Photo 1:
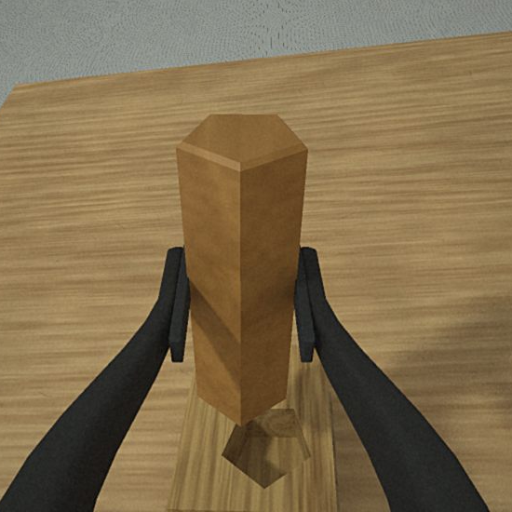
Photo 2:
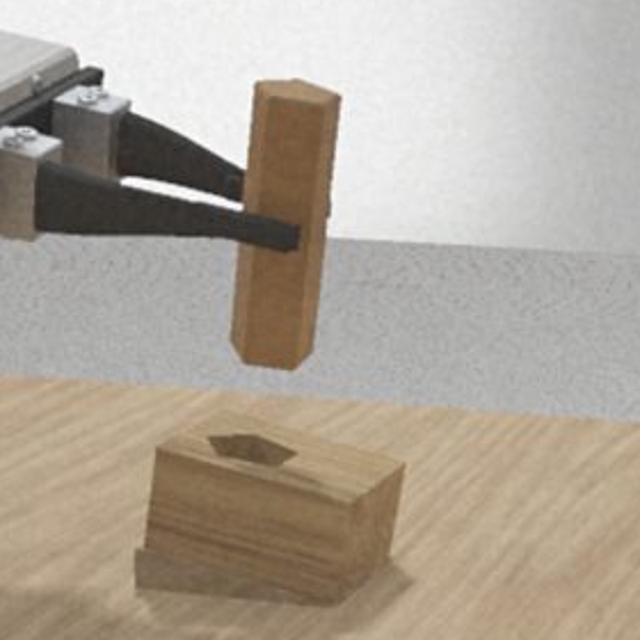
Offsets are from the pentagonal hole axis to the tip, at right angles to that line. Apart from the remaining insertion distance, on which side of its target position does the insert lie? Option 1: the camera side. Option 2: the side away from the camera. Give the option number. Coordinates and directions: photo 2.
2
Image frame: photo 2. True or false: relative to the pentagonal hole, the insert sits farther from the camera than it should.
True
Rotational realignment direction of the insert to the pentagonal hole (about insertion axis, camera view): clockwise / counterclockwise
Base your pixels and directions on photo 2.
clockwise
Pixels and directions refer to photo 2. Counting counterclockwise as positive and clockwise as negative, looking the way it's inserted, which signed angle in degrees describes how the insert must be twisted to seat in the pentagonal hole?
-3°
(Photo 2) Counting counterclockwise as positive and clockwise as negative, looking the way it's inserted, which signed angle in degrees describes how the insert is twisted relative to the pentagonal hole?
3°
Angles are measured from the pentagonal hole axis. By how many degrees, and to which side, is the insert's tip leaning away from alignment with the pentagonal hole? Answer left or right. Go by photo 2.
2 degrees, right
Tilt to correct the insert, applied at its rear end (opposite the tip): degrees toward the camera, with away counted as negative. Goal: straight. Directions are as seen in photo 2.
-7°
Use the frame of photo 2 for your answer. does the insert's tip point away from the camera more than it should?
yes
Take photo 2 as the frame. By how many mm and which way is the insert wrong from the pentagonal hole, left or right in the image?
1.5 mm right
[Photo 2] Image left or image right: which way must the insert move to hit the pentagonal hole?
Image left
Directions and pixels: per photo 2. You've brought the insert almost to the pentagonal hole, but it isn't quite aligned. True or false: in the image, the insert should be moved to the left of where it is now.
True
